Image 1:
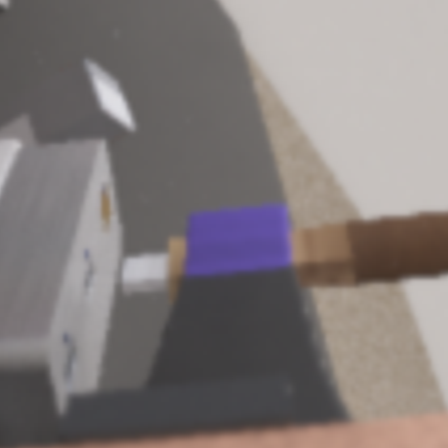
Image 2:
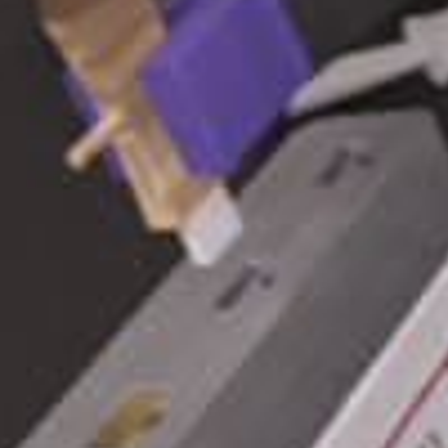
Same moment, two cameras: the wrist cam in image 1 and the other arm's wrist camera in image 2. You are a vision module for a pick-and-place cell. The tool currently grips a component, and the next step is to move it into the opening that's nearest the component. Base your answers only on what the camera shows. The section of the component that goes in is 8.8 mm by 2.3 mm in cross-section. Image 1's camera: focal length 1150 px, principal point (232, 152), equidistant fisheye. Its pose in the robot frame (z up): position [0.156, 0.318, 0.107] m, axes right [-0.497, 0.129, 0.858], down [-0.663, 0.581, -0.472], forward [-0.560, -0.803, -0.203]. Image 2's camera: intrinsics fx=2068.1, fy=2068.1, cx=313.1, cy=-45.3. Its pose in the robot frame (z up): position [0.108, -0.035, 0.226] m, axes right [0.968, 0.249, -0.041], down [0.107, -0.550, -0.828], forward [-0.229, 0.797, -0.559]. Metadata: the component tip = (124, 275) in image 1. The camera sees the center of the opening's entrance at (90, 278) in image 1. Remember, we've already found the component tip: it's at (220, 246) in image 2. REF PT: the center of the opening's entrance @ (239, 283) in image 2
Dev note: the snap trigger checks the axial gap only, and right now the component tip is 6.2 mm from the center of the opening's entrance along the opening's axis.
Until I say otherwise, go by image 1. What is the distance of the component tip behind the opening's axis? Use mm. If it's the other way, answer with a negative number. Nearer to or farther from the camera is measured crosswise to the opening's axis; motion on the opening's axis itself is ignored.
0.0
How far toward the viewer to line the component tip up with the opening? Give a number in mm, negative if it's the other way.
0.0
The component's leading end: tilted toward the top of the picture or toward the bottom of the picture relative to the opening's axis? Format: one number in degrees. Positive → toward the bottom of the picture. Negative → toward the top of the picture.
0
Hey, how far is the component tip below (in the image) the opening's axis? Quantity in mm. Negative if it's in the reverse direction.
0.0
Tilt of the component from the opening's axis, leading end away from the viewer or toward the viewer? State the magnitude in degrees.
0°
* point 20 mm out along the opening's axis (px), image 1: (199, 268)
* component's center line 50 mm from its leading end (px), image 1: (401, 247)
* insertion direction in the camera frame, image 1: [-0.99, 0.10, 0.05]
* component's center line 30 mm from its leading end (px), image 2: (125, 60)
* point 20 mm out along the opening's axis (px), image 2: (177, 162)
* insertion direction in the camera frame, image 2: [0.40, 0.85, 0.33]
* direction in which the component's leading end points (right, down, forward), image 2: [0.40, 0.85, 0.33]
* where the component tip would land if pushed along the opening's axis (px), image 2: (239, 283)
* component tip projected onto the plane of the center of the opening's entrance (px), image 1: (90, 278)
